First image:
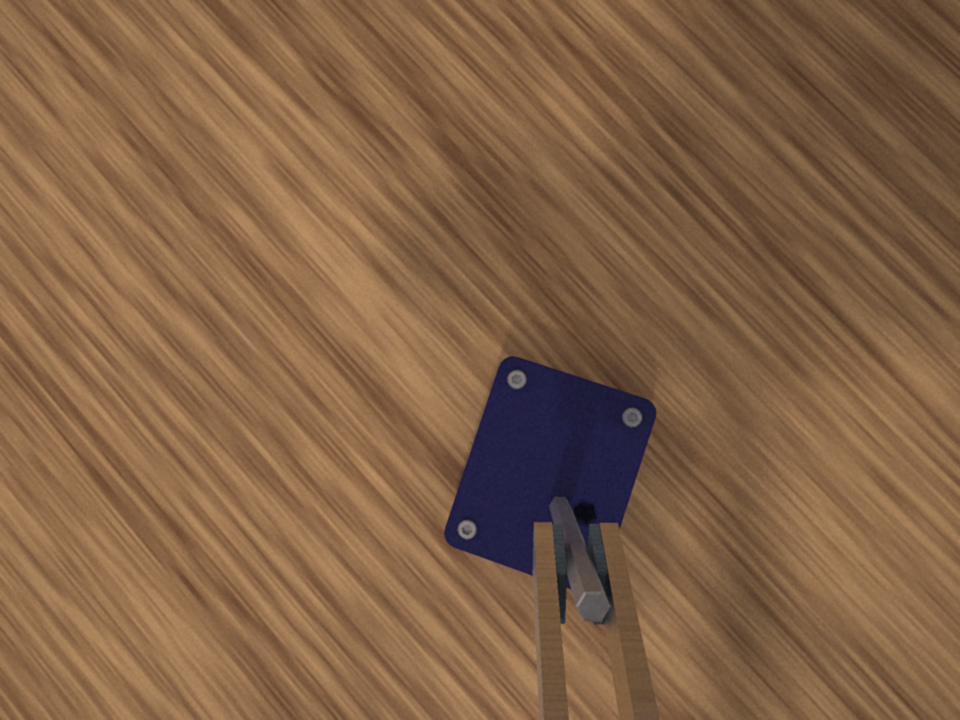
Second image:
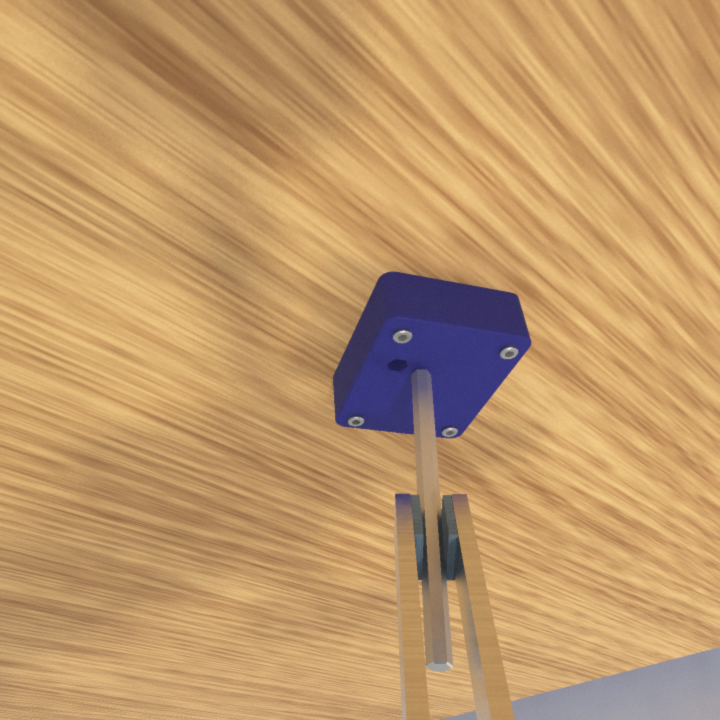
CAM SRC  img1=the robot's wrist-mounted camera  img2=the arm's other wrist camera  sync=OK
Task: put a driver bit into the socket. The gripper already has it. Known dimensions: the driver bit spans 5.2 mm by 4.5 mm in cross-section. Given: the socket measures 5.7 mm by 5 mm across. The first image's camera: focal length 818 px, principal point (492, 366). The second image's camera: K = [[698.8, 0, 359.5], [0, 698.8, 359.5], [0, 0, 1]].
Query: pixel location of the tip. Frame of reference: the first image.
(559, 505)

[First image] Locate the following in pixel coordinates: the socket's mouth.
(584, 512)

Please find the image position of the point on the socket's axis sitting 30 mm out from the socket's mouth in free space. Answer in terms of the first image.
(586, 527)

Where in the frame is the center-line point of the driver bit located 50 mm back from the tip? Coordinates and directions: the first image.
(578, 560)

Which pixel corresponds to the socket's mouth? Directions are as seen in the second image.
(398, 367)

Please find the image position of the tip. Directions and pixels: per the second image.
(421, 374)

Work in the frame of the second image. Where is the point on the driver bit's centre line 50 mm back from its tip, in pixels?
(431, 544)

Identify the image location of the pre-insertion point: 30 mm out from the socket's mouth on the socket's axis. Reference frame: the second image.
(411, 466)

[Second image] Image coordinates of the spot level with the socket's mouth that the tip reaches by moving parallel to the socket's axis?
(420, 369)

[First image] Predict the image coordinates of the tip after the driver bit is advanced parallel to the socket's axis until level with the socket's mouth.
(559, 505)

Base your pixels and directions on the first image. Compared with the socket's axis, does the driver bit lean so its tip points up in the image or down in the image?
Up

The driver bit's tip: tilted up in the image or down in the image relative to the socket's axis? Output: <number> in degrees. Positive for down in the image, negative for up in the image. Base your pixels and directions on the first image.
-6

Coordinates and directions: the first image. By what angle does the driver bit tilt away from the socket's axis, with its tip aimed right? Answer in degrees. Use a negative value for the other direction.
-5

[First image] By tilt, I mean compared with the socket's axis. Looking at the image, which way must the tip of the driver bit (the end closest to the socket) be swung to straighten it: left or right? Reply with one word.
right

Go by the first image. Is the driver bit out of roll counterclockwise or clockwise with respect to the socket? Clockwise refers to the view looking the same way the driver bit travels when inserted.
Counterclockwise

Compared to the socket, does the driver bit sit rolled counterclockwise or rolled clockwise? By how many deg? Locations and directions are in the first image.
Counterclockwise, 18 degrees

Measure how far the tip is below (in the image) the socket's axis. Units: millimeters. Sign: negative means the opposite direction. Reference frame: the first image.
-1.8

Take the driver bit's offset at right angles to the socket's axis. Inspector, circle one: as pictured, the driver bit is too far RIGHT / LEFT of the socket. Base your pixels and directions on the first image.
Left

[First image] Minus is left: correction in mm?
6.0 mm

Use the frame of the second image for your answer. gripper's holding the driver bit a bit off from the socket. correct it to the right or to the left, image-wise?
to the left

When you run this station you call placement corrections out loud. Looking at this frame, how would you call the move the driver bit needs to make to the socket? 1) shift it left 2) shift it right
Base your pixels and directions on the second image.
1
